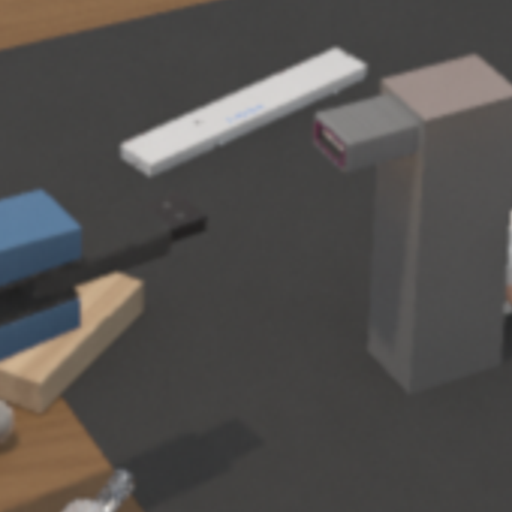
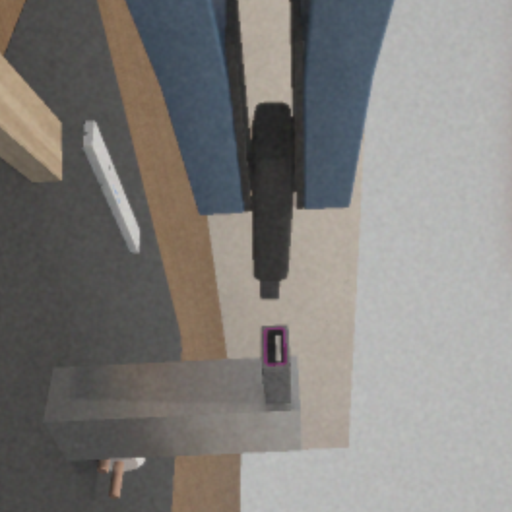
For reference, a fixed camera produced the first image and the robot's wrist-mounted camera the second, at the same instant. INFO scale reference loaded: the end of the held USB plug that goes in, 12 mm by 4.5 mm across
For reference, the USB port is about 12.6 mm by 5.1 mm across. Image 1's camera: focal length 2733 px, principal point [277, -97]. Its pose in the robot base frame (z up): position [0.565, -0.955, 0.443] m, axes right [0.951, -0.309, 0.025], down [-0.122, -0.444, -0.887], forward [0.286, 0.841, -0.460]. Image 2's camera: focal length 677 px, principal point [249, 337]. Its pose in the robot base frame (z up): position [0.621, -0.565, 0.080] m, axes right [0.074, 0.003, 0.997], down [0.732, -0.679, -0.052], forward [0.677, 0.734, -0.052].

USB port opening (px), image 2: [275, 346]

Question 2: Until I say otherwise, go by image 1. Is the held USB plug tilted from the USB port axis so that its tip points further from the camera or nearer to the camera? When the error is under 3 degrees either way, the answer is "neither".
further

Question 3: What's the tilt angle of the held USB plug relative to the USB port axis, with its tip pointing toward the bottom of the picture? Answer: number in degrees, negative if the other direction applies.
-3

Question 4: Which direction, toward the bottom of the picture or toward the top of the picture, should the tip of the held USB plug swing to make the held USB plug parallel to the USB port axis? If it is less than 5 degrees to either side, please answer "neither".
neither
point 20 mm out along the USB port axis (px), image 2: [272, 305]
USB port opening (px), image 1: [329, 143]
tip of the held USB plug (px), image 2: [269, 278]
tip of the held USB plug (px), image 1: [192, 211]
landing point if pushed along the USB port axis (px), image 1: [353, 166]
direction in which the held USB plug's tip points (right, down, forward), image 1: [0.78, -0.22, 0.58]

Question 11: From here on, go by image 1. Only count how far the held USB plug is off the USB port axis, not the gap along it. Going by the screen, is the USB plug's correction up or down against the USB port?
The correction is up on the screen.
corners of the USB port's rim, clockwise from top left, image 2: [266, 330], [282, 329], [284, 362], [267, 363]
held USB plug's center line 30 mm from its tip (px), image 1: [88, 248]

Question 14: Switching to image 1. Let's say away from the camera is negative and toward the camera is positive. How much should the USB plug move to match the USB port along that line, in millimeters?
-9.3 mm
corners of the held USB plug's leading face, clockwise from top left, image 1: [177, 191], [208, 215], [206, 231], [176, 207]
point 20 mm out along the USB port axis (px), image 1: [259, 163]
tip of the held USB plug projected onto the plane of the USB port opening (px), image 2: [276, 378]

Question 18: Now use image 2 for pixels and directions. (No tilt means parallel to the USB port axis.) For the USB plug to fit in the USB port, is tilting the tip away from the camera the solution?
No

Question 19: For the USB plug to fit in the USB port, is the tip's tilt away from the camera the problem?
Yes
